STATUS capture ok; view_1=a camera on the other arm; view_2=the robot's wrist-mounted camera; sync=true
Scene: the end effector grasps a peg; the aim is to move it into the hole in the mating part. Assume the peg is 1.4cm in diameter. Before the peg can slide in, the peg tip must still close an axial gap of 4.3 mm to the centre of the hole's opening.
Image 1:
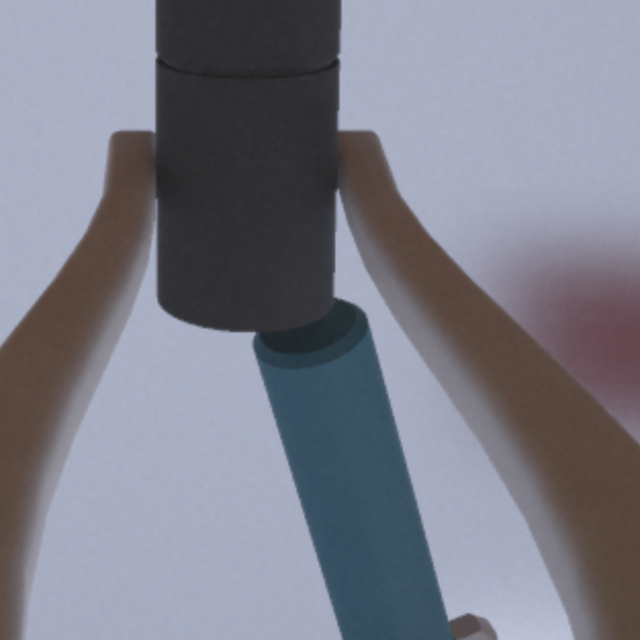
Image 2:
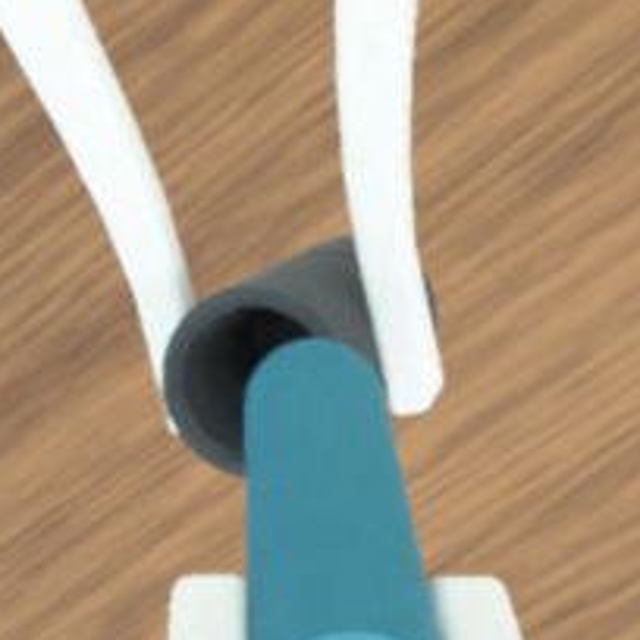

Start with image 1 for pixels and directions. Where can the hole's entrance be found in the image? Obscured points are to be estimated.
(245, 297)
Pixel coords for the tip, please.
(307, 324)
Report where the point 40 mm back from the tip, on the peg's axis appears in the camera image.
(381, 582)
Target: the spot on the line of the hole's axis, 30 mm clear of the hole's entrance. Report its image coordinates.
(242, 531)
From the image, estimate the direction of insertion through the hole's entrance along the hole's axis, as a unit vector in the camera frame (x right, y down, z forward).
[-0.01, -0.98, -0.22]
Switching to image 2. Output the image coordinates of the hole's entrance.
(253, 383)
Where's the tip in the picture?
(314, 402)
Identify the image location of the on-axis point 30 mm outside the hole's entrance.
(156, 446)
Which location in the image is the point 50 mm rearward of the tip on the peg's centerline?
(336, 592)
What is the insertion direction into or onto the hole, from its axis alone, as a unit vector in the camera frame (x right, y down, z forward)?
[0.32, -0.24, 0.92]
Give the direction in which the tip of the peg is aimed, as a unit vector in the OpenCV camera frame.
[0.02, -0.34, 0.94]
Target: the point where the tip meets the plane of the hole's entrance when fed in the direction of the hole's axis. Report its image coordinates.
(325, 394)
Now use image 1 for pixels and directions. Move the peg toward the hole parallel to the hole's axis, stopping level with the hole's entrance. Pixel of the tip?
(308, 290)
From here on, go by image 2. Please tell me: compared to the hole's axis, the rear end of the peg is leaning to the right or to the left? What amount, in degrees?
Right, 17 deg
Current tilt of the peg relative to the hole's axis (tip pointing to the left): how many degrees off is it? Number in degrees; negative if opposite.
17
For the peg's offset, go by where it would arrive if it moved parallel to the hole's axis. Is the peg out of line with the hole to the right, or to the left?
right
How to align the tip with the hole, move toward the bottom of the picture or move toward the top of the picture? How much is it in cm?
Up, 0.06 cm
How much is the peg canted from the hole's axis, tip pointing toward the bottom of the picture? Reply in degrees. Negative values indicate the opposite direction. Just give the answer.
-5
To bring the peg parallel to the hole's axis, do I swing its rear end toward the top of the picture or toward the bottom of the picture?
Up
